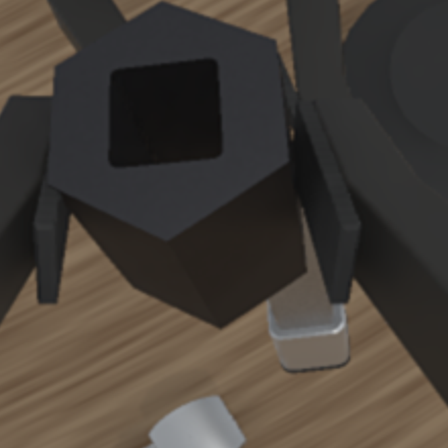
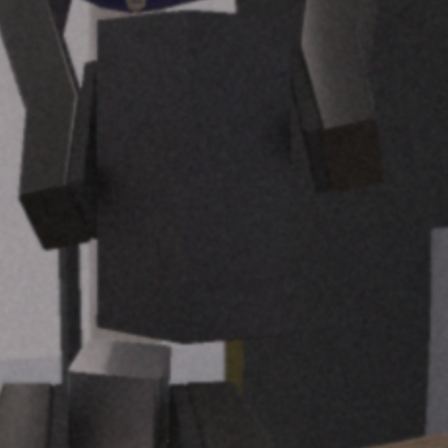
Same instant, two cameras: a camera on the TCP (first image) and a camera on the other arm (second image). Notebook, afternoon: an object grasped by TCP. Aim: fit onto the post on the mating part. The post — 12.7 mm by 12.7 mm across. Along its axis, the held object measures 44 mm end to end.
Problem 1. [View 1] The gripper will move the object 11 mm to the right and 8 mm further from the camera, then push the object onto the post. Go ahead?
No. Tilt the object's rear end 7° further from the camera, pivoting on its leading end. Then make that move, and push it straight on.

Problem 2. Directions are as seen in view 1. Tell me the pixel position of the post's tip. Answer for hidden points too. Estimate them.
[273, 177]

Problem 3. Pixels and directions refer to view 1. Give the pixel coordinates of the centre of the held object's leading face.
[217, 235]

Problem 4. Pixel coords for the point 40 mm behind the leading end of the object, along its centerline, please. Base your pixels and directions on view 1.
[170, 127]

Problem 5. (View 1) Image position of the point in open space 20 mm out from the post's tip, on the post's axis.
[255, 112]

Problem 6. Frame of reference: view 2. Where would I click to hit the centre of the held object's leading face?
[195, 320]

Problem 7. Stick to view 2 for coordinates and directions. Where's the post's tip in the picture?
[122, 357]

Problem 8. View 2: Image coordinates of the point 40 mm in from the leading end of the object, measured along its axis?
[197, 52]

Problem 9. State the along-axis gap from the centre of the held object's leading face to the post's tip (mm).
3 mm

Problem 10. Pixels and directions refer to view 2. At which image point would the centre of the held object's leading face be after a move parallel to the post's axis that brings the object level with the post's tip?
[194, 336]

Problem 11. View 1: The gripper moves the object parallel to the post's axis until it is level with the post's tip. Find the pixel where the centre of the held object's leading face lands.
[220, 241]

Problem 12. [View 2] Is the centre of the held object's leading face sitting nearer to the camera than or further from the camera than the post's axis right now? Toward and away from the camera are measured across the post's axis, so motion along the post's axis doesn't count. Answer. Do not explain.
Further

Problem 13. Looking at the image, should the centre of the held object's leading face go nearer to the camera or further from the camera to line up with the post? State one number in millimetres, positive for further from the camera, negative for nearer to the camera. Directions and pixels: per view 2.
-10

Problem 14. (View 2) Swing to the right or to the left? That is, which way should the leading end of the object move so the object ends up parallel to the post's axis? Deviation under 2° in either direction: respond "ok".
ok
